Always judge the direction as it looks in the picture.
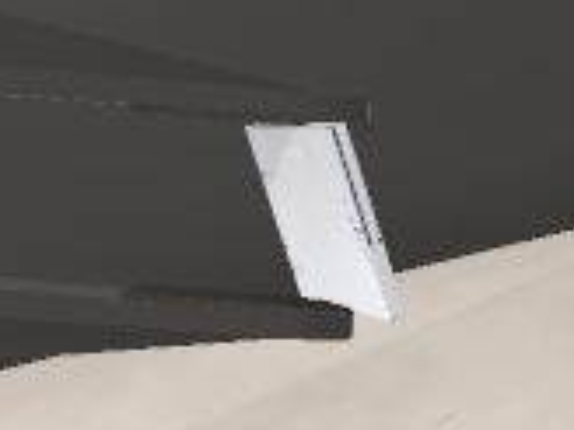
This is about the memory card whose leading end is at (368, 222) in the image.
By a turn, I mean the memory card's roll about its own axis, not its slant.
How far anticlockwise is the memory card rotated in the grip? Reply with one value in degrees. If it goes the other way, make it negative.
23
